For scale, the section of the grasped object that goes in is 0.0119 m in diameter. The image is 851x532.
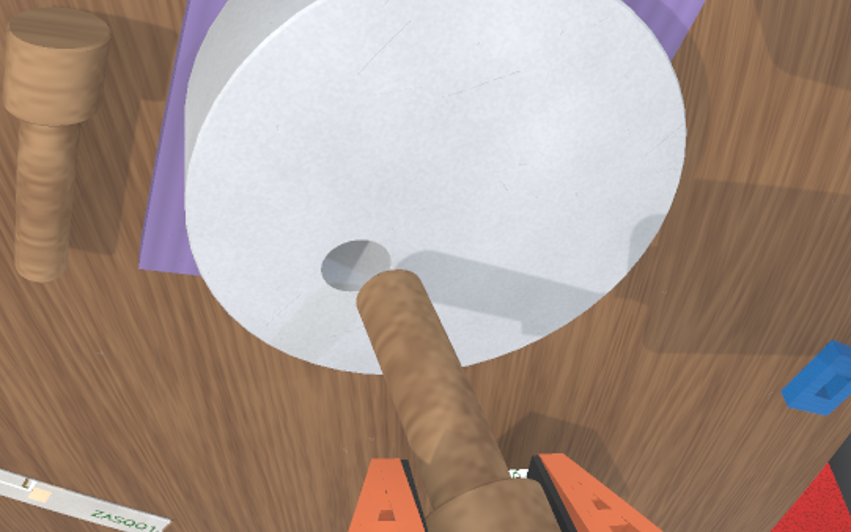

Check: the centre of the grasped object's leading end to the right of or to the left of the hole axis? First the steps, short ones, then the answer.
Tip at [387, 291], hole at [356, 266]
Gap along the axis ≈ 6.7 mm
Pushed straight in, it lands at [379, 264]
Its miss has a component of 23.4 px to the right
Scale that way ≈ 5.64 px/mm
Offset = 23.4 / 5.64 = 4.1 mm
=> right
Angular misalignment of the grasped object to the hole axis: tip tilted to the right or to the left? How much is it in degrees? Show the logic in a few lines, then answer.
Tip at [387, 291]
30 mm back along its center line: [449, 436]
If it were straight, that would be at [426, 439]
The difference has a component of 22.7 px to the right
At about 6.83 px/mm, that's 22.7 / 6.83 = 3.3 mm
Its tail end leans asin(3.3 / 30) = 6° that way, so its tip points to the left
=> left, 6°
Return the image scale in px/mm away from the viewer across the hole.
4.0
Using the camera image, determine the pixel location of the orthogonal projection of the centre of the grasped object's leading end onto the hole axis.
[363, 293]
